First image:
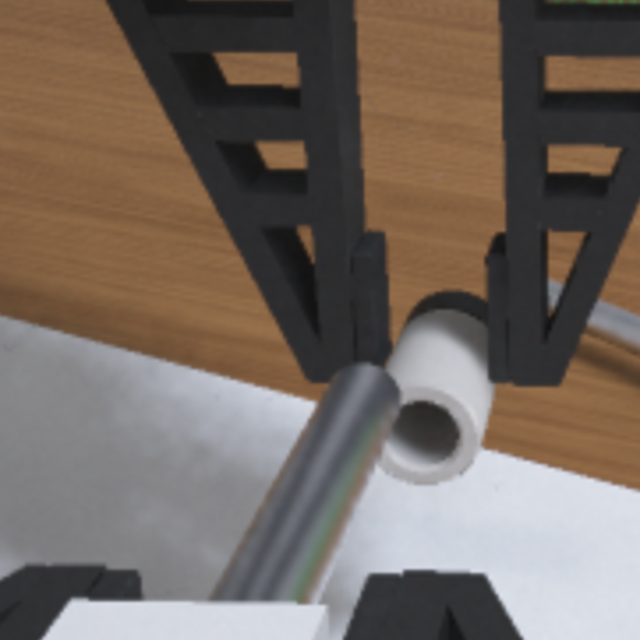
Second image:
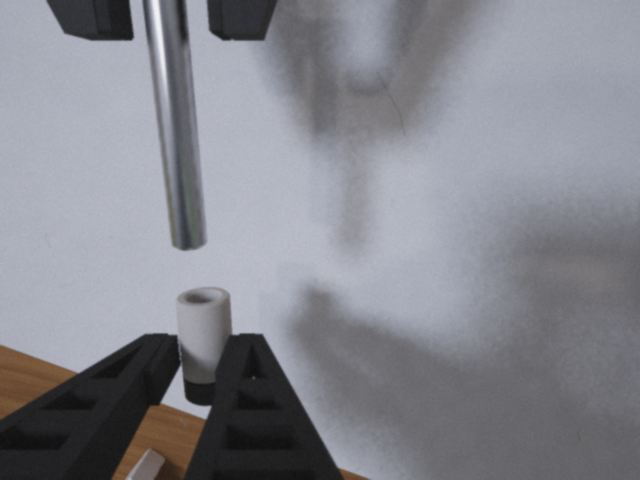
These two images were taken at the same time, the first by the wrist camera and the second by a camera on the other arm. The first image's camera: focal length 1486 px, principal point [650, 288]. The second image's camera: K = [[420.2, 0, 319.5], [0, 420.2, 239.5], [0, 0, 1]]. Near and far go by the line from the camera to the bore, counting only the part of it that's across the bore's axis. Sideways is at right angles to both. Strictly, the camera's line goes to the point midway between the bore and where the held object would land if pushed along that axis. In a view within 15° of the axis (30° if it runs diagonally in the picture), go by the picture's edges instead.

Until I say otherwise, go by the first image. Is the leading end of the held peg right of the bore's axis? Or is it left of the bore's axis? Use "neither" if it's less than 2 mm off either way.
left

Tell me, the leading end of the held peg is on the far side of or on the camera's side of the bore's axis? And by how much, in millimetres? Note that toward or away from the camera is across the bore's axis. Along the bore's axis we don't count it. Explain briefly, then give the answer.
The first image: tip at [365, 395], bore at [421, 436]
The second image: tip at [190, 246], bore at [203, 295]
Let g be the gap along the axis, d the offset away from the first image's camera, and s the offset to the right in the first image
s ≈ -6.0 mm
In the first image it looks -1.9 mm out along the axis: 0.49 g + 0.87 d + 0.04 s = -1.9
In the second image it looks 9.1 mm out along the axis: 0.93 g + 0.3 d + 0.23 s = 9.1
Solving: g = 14.5 mm, d = -10.1 mm
Answer: camera's side, 10.1 mm

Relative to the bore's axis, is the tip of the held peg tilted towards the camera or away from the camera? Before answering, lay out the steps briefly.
Tip at [365, 395]
30 mm back along its center line: [276, 576]
If it were straight, that would be at [277, 597]
The difference has a component of 18.5 px towards the camera
At about 12.59 px/mm, that's 18.5 / 12.59 = 1.5 mm
Its tail end leans asin(1.5 / 30) = 3° that way, so its tip points away from the camera
Answer: away
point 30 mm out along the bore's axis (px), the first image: [360, 616]
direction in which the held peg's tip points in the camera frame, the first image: [0.01, -0.33, 0.94]
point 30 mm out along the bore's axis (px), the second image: [191, 154]
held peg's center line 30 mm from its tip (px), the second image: [171, 66]
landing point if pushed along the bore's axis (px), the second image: [196, 320]
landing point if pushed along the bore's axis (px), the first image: [395, 325]

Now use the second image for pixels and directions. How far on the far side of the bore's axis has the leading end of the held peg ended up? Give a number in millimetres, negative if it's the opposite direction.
-11.7

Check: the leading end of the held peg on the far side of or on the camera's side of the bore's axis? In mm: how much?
camera's side, 11.7 mm

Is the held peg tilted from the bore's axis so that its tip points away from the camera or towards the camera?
away

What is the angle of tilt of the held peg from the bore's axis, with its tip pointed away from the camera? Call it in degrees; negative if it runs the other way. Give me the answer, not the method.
3
